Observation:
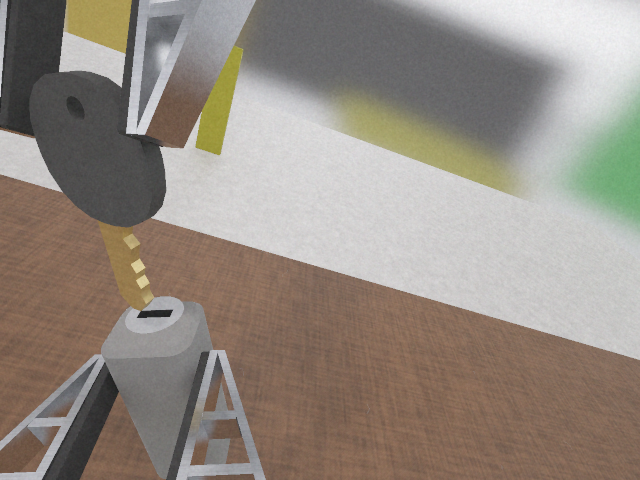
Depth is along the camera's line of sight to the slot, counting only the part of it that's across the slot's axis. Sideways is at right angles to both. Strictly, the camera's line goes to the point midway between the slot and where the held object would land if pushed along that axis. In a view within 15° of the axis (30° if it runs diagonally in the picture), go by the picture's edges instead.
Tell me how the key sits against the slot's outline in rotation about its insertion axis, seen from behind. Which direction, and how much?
Clockwise, 25 degrees
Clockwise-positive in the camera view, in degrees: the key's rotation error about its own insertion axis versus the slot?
25°
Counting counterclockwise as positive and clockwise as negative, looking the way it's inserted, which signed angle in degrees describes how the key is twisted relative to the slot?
-25°
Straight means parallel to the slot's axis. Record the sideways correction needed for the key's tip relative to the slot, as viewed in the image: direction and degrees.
Right, 3°
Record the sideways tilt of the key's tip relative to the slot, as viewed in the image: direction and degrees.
Left, 3°
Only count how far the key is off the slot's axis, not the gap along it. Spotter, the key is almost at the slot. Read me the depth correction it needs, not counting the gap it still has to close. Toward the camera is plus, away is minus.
-4.4 mm
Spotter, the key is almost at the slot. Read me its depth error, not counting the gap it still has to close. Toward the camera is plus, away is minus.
+4.4 mm
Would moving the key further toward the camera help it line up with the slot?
No
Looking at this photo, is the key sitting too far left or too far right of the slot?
It's sitting too far left.
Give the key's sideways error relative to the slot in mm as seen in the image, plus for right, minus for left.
-2.4 mm
